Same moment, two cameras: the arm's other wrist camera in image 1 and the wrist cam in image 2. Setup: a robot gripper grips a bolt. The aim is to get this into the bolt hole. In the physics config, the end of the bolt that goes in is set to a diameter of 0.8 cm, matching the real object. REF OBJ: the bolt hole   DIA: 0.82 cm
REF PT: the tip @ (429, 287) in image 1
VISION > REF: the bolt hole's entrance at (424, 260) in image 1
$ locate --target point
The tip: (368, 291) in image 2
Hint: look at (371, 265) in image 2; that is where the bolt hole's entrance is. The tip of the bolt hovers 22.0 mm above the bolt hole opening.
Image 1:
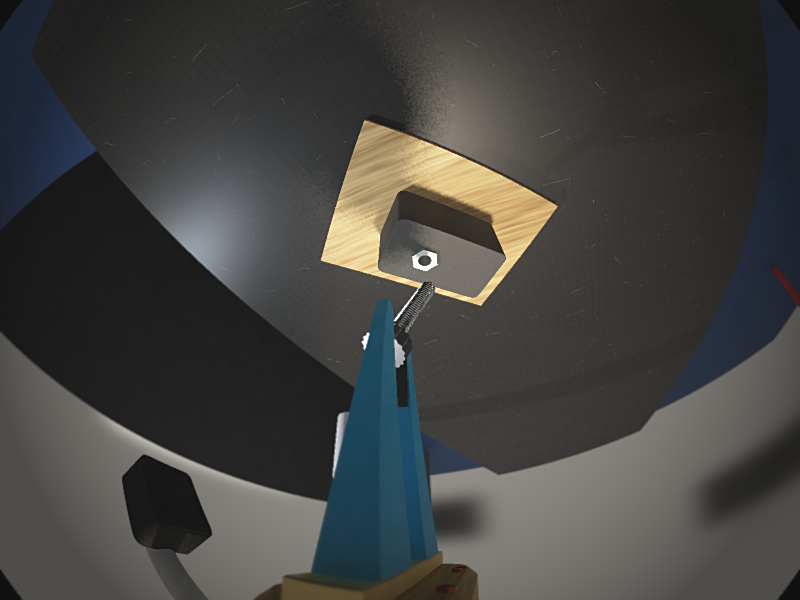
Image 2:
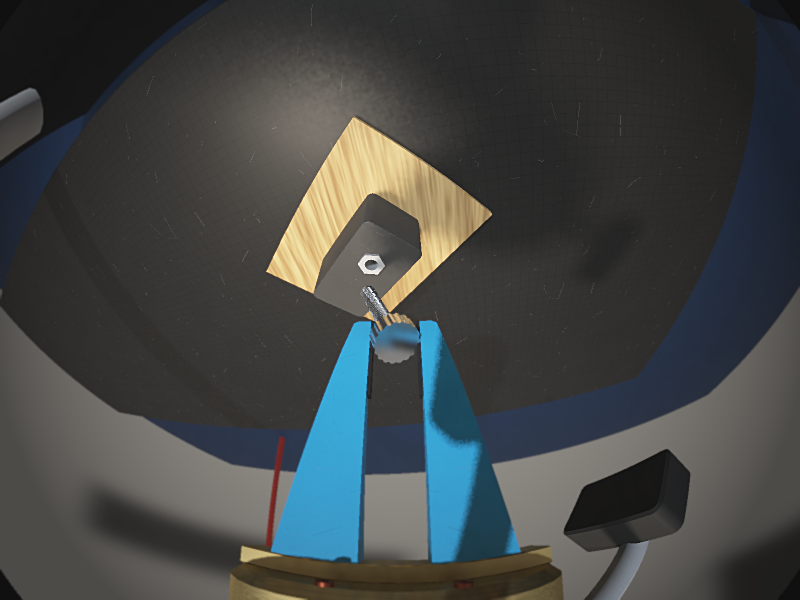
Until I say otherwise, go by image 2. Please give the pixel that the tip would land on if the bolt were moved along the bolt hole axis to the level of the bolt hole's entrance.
(370, 265)

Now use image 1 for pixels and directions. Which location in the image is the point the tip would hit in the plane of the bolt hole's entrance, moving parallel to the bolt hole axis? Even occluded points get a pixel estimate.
(426, 261)

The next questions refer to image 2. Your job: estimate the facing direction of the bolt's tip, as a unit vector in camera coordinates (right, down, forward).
[-0.30, -0.39, 0.87]

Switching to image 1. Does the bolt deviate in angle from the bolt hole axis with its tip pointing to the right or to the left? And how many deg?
22.6 deg right

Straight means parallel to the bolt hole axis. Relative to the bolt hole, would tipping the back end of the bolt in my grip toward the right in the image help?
Yes

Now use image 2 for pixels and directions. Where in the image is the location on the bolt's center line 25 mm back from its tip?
(379, 311)

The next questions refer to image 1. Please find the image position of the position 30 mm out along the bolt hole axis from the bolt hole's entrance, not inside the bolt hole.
(428, 297)

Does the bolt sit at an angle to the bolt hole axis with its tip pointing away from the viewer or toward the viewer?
Away

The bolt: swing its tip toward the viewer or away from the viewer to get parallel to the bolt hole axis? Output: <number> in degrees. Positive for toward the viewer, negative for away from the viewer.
16.1

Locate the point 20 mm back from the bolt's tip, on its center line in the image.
(415, 306)
